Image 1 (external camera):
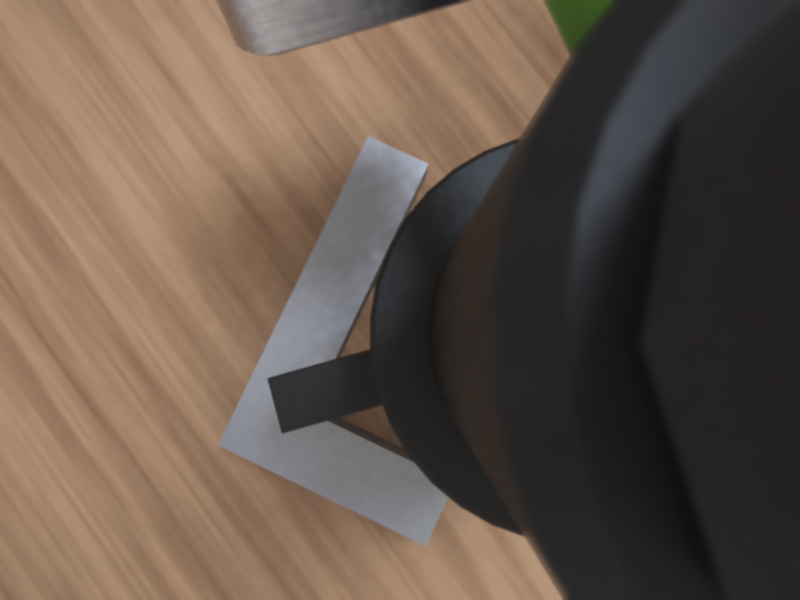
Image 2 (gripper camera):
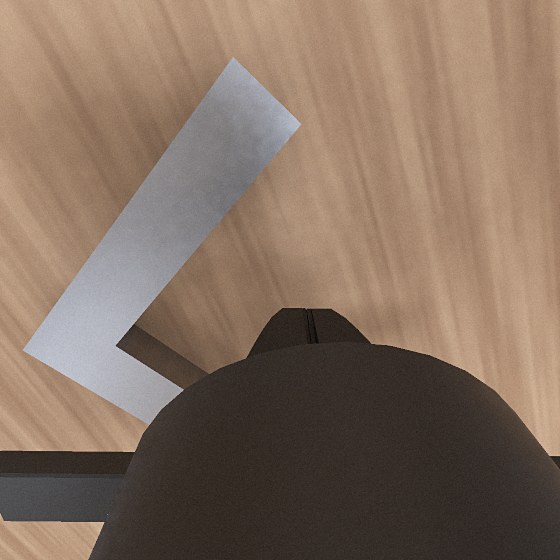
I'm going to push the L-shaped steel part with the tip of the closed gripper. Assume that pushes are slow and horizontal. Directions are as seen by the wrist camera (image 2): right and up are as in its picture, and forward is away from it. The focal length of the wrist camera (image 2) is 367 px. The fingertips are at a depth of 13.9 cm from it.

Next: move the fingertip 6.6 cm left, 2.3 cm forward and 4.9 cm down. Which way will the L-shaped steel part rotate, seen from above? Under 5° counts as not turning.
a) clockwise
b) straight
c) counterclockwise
a
